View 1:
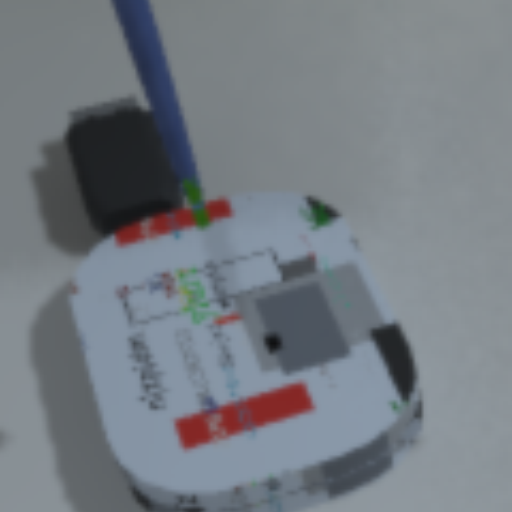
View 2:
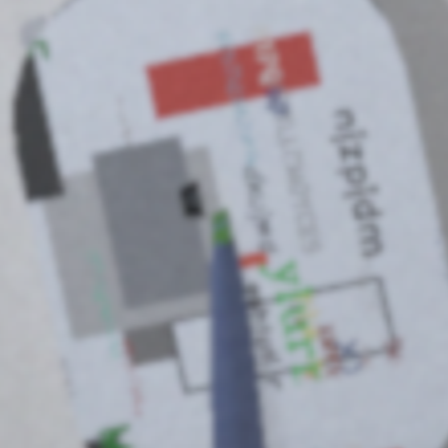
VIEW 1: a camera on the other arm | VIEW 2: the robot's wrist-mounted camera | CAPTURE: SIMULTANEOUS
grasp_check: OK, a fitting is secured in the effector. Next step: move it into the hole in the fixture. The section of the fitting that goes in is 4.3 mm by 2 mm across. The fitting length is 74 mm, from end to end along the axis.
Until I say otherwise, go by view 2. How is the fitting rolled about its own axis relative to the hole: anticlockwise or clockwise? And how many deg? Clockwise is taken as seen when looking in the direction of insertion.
Unclear from this view: somewhere between 22 deg clockwise and 6 deg anticlockwise. A closer look or another angle would help.
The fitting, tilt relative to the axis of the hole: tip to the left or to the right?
Left
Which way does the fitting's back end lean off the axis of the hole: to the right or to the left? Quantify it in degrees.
Right, 3 deg
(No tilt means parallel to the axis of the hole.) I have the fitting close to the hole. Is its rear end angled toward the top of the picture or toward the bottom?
Bottom
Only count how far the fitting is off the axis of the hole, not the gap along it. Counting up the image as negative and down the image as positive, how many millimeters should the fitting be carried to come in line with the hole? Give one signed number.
+5.5 mm
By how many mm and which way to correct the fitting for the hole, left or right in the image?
4.5 mm left
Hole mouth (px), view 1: (273, 342)
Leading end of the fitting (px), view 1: (203, 223)
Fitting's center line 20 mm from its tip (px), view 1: (159, 90)
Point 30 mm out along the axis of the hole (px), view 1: (232, 194)
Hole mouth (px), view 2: (191, 200)
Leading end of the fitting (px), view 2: (222, 225)
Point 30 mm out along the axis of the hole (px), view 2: (181, 275)
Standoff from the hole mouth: 29.6 mm
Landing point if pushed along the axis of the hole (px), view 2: (227, 157)
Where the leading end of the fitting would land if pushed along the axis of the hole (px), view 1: (247, 369)
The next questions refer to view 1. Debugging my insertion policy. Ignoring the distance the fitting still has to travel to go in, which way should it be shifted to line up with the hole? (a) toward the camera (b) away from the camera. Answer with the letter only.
b
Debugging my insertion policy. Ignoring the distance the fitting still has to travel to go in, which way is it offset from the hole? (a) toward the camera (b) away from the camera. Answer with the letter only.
a
